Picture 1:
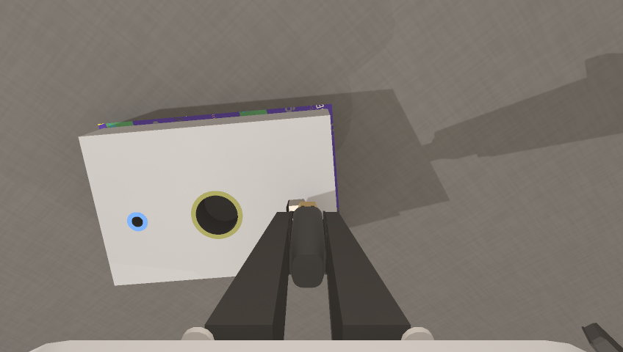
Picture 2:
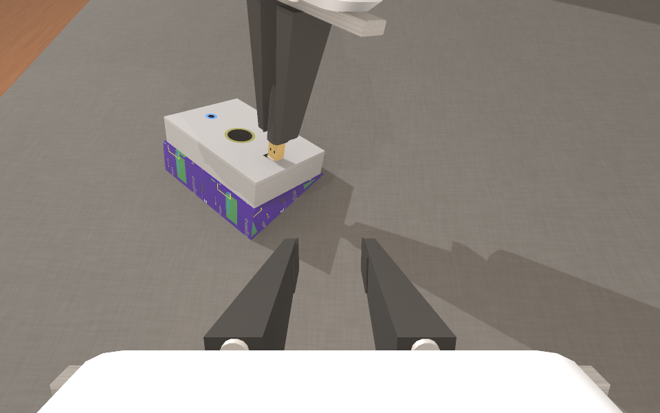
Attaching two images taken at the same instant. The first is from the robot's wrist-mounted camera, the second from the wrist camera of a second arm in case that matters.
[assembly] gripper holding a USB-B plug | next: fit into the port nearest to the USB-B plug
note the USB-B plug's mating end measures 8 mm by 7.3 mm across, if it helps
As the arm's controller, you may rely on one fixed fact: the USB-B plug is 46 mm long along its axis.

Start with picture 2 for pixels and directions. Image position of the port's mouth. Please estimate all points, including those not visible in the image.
(272, 156)
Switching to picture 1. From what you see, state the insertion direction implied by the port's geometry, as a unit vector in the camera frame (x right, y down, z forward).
[0.00, -0.28, 0.96]
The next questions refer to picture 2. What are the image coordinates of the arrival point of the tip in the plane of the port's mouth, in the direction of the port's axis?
(276, 159)
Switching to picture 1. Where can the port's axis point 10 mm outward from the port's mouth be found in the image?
(296, 218)
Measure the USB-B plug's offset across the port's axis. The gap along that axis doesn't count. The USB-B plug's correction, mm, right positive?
-4.1 mm
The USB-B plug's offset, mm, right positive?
4.1 mm
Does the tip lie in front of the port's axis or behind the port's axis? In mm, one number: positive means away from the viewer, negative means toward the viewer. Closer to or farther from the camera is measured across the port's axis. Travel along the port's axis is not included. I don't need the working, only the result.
-0.2
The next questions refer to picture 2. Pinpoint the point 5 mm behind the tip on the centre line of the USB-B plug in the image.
(277, 150)
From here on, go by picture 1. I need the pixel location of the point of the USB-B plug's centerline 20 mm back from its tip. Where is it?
(307, 231)
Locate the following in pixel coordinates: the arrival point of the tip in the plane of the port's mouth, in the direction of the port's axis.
(307, 208)
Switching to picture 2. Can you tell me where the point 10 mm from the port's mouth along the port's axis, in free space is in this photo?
(273, 142)
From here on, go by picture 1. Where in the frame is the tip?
(307, 210)
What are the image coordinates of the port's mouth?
(297, 208)
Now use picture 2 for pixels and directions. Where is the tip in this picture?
(276, 156)
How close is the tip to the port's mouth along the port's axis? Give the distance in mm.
1.8 mm
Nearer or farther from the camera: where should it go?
farther
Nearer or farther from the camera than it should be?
nearer
